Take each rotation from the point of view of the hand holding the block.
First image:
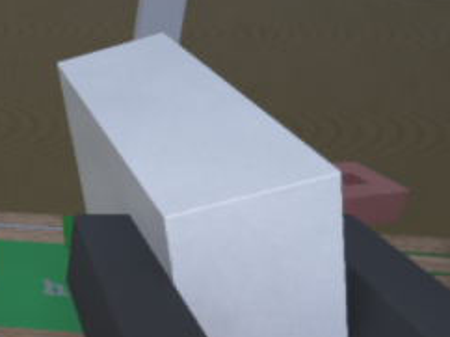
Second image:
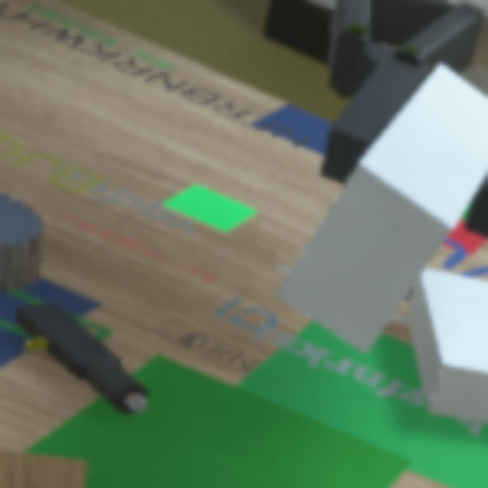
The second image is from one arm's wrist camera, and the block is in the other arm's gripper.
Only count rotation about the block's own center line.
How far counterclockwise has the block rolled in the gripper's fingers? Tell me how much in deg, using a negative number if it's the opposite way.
17
